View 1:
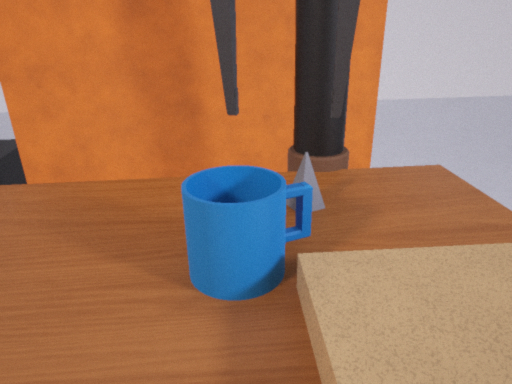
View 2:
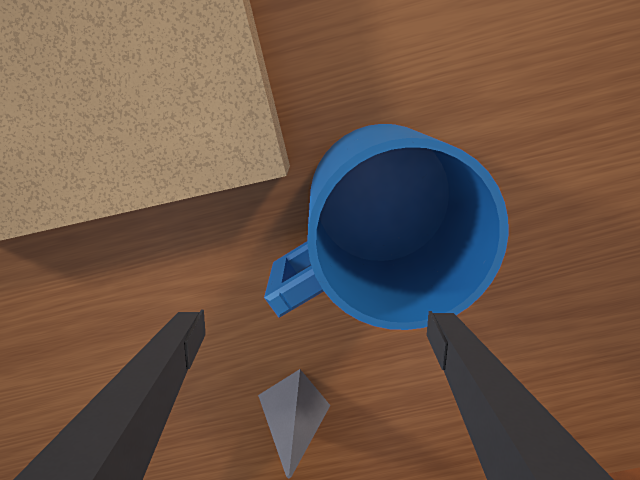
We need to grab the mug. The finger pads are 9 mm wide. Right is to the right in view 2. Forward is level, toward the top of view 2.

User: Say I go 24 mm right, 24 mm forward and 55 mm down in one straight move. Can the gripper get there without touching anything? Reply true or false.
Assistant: true
